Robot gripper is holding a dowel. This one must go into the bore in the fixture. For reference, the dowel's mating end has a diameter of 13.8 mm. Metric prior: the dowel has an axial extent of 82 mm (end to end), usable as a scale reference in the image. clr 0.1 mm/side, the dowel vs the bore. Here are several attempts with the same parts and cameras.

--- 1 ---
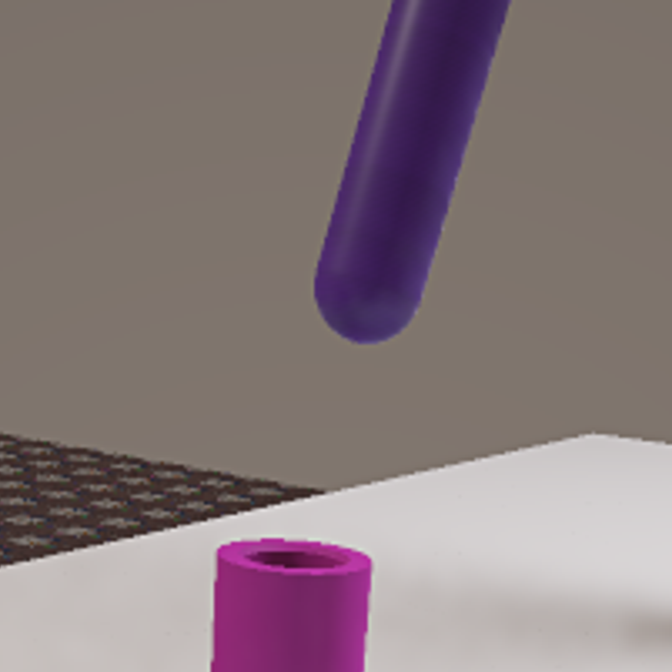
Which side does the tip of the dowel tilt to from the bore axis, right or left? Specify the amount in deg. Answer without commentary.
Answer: Left, 13 degrees
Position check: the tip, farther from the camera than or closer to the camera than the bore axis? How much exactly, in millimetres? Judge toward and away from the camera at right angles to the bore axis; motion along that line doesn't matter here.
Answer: Closer, 8 mm
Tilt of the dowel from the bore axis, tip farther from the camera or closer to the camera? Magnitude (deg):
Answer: Closer, 11 degrees
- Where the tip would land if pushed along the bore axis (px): (335, 571)
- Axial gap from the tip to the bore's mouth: 30 mm

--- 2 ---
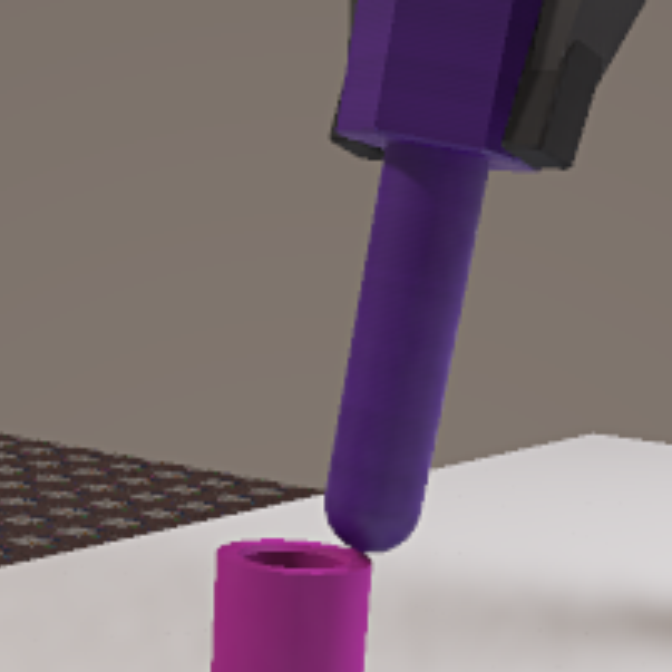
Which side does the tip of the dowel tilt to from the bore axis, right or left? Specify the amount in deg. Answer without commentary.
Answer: Left, 6 degrees
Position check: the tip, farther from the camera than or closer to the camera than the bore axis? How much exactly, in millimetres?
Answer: Farther, 3 mm
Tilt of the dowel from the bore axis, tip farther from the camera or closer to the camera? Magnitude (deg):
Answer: Closer, 2 degrees
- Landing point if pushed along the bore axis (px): (363, 556)
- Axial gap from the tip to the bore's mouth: 1 mm

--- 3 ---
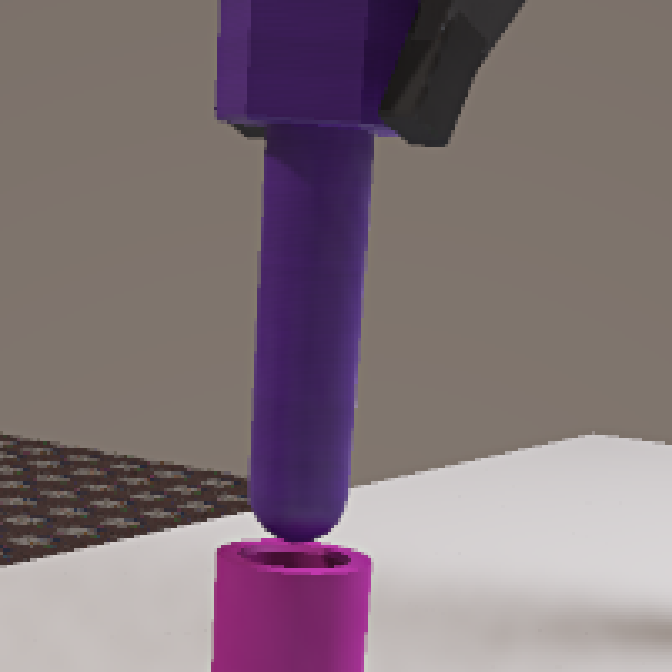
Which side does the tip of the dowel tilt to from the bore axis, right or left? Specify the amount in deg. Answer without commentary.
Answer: 0 degrees
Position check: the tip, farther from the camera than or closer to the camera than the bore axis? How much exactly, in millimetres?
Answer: 0 mm
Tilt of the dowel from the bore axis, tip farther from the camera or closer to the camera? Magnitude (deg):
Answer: 0 degrees
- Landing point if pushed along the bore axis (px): (294, 555)
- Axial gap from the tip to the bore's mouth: 2 mm

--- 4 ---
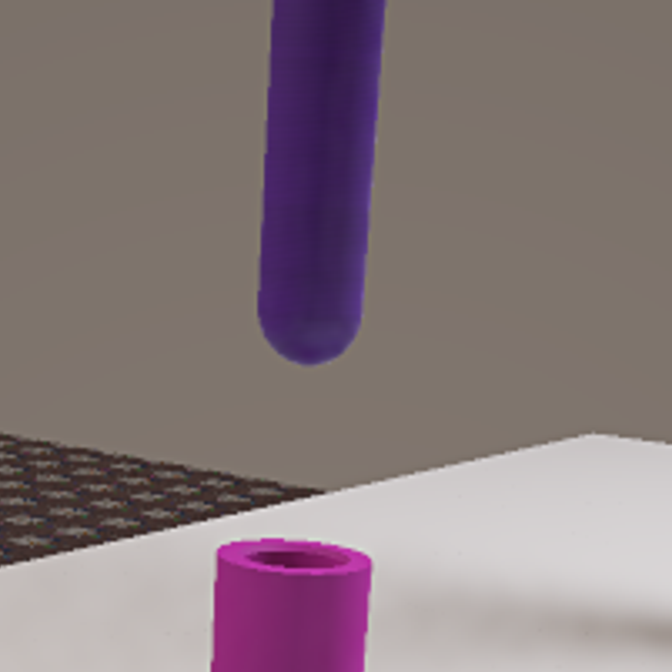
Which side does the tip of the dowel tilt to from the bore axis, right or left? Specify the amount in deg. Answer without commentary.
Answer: 0 degrees
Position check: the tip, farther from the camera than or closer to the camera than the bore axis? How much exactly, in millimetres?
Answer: 0 mm
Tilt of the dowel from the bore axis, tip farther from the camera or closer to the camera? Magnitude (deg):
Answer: 0 degrees
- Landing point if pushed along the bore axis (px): (294, 555)
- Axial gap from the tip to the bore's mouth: 25 mm

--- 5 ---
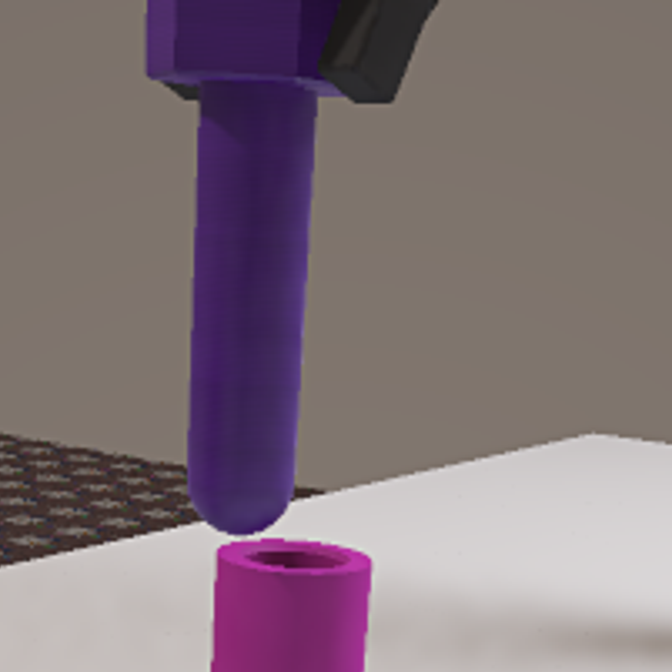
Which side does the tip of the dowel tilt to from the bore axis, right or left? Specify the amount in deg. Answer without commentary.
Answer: 0 degrees
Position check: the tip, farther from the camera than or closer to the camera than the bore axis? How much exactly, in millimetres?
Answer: Closer, 14 mm
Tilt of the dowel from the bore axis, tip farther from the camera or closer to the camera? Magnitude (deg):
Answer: 0 degrees
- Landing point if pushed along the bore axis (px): (236, 575)
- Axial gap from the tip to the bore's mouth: 5 mm

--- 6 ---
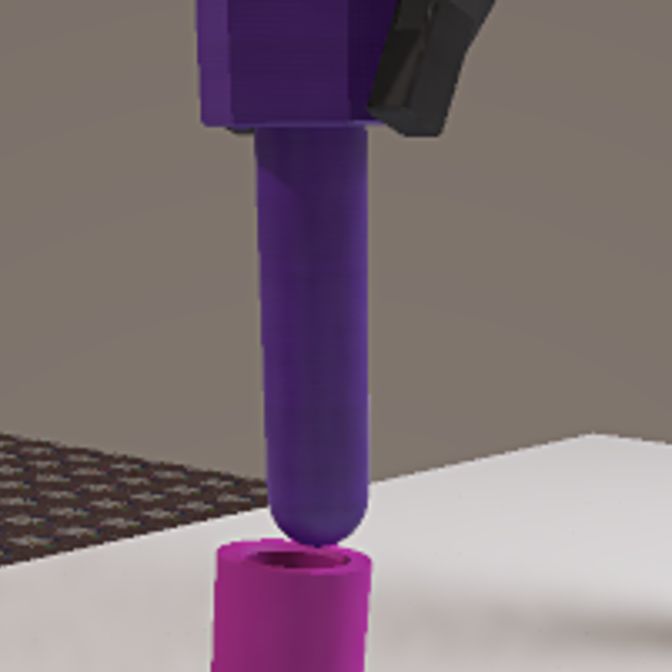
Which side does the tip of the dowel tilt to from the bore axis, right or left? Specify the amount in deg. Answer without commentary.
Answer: Right, 5 degrees
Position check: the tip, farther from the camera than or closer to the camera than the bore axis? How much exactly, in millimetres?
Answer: Closer, 3 mm
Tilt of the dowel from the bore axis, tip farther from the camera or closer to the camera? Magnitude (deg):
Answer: Farther, 3 degrees
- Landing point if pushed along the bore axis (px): (317, 562)
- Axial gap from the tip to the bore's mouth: 2 mm

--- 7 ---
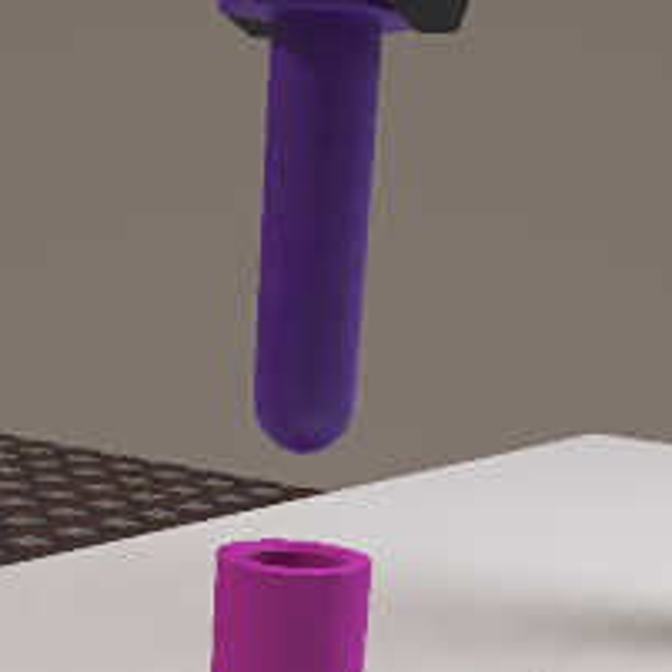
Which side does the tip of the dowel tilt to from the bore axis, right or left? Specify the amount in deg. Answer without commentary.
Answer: 0 degrees
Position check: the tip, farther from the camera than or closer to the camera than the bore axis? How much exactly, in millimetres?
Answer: 0 mm
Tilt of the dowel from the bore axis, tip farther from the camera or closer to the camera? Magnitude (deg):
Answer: 0 degrees
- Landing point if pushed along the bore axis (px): (294, 555)
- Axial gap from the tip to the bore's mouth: 14 mm

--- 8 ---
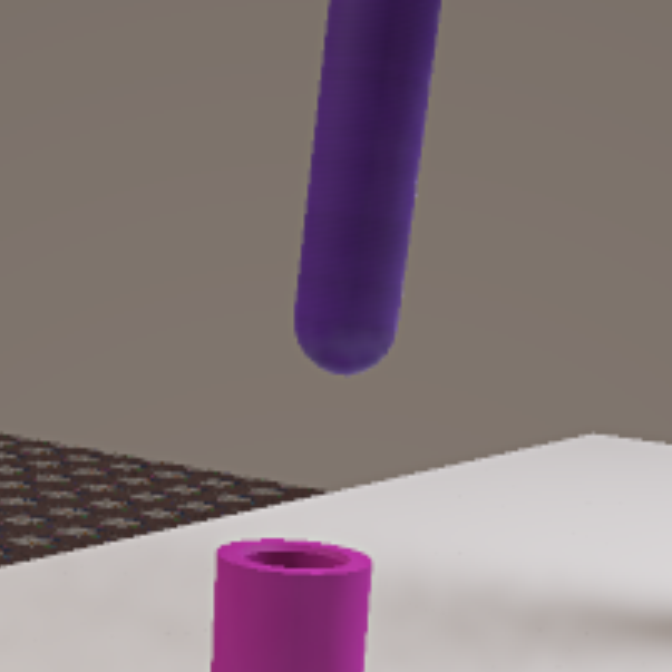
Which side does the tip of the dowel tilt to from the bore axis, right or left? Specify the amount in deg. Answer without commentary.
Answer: Left, 3 degrees
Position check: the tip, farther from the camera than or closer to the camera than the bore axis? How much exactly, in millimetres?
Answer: 0 mm
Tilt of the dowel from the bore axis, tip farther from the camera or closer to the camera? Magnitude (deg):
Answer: Closer, 3 degrees
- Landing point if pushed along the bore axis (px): (326, 557)
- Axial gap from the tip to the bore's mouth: 25 mm
